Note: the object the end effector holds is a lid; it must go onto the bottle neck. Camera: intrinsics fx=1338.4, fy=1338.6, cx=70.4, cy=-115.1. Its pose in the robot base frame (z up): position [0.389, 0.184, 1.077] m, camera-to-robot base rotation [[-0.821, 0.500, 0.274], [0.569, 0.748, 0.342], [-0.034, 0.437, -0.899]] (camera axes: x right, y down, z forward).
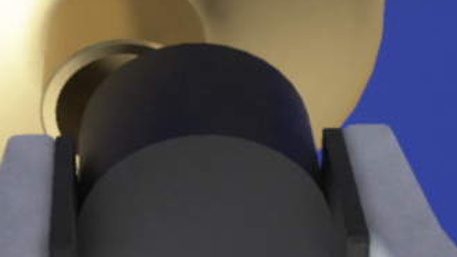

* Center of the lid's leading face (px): (194, 139)
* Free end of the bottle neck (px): (126, 114)
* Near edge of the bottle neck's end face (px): (122, 43)
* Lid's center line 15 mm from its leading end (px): (202, 221)
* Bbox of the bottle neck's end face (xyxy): [43, 44, 209, 181]
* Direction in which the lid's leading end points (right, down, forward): [0.03, -0.44, 0.90]
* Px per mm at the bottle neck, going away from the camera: 6.6

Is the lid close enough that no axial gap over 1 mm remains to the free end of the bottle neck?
No
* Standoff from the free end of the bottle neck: 6.2 mm
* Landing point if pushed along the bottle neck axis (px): (192, 109)

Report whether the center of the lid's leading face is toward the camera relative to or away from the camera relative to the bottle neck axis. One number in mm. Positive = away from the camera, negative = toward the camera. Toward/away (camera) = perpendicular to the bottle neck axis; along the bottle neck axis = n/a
-0.4

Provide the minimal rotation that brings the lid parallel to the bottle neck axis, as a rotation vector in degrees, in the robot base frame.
[0, 0, 0]

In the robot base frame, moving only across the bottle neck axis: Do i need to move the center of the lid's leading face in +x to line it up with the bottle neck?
Yes

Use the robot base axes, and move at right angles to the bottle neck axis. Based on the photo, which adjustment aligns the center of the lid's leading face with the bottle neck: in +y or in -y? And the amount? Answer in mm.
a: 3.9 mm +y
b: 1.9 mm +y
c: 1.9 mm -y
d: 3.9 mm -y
d

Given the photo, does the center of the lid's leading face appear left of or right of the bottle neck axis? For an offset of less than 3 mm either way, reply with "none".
Right

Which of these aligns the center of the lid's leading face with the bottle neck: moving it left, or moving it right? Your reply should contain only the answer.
Left

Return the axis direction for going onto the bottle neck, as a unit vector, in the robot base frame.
[0.00, 0.00, -1.00]

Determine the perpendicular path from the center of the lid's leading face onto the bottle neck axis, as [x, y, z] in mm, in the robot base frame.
[7.3, -3.9, 0.0]
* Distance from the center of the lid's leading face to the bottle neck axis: 8.3 mm
